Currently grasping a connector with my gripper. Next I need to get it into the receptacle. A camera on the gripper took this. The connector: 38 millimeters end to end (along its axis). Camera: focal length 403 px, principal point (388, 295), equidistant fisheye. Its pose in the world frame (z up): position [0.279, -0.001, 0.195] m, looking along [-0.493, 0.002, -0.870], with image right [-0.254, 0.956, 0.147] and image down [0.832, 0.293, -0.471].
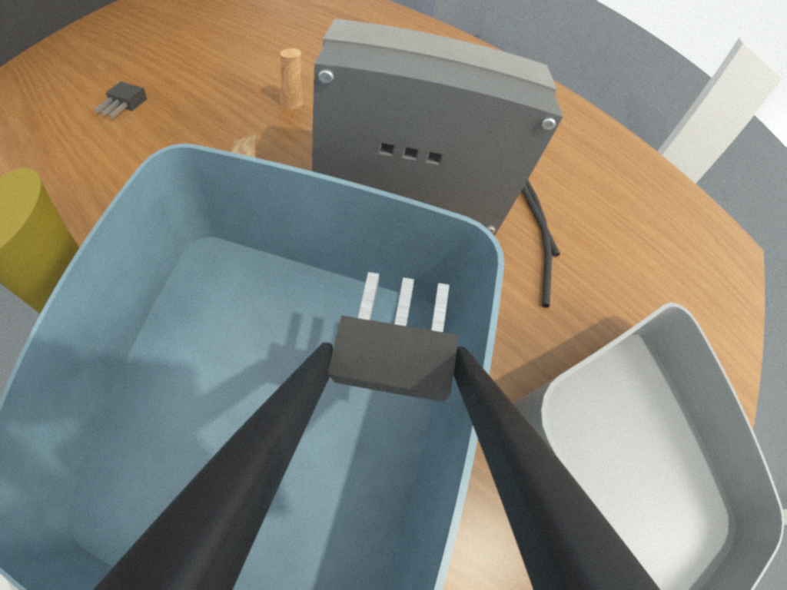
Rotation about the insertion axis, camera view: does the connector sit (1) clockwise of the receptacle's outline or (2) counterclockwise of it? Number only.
2
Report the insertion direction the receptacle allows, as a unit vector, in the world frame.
[-0.99, -0.16, 0.00]
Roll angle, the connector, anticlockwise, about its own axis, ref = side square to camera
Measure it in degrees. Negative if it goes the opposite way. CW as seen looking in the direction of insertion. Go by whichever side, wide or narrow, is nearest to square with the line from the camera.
3
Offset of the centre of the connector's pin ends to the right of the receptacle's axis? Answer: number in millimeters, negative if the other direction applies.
4
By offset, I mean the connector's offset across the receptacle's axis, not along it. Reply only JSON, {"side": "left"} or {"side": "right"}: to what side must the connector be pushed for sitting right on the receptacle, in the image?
{"side": "left"}
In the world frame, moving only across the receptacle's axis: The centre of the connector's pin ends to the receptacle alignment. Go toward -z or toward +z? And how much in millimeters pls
-z, 16 mm
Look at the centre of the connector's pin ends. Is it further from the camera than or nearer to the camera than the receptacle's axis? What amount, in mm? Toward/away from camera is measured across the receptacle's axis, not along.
Nearer, 15 mm
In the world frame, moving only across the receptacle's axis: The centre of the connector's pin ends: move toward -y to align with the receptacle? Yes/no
Yes
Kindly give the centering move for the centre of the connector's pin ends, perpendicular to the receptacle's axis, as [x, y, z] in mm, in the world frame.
[0.3, -1.7, -15.6]
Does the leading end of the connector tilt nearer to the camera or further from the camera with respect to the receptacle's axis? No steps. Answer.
Nearer
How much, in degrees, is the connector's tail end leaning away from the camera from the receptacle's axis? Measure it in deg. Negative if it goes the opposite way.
6
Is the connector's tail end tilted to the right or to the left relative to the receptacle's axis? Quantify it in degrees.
Left, 5°
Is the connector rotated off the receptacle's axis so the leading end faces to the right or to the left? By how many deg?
Right, 5°
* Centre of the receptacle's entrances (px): (410, 153)
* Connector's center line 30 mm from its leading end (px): (393, 366)
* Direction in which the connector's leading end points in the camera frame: [0.18, -0.90, 0.39]
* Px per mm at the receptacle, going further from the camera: 1.5
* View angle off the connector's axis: 65°
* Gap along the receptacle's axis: 83 mm
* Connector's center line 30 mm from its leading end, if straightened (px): (401, 364)
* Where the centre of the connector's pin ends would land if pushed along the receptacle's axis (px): (420, 130)
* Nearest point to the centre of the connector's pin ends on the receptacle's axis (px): (396, 301)
